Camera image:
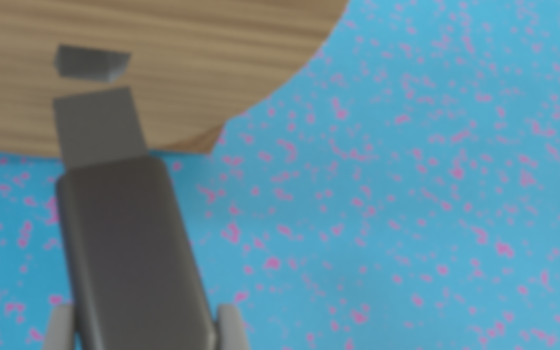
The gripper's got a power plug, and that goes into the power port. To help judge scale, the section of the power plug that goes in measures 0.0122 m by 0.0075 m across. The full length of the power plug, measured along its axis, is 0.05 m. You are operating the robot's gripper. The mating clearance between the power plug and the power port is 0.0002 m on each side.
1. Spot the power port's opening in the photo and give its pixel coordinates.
(90, 64)
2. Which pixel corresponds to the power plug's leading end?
(91, 107)
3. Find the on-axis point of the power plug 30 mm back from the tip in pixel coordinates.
(130, 270)
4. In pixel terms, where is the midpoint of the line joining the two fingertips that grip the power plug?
(145, 317)
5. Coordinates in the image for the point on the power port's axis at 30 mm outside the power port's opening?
(99, 217)
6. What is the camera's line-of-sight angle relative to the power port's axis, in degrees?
46°
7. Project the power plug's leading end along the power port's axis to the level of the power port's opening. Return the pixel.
(88, 57)
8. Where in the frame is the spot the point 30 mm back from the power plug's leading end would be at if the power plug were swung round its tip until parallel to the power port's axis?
(102, 280)
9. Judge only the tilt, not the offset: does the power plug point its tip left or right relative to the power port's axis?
left
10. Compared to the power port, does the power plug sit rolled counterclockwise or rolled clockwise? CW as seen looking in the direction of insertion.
counterclockwise
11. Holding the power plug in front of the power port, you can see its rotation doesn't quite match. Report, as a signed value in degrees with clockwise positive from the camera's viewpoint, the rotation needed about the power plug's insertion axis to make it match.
+15 degrees
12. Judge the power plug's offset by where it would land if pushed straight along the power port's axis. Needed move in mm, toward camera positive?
-1.8 mm
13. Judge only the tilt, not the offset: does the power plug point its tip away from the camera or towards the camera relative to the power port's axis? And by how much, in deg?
away, 2°
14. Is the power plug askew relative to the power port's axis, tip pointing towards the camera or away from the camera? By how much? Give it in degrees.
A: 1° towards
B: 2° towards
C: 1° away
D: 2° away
D
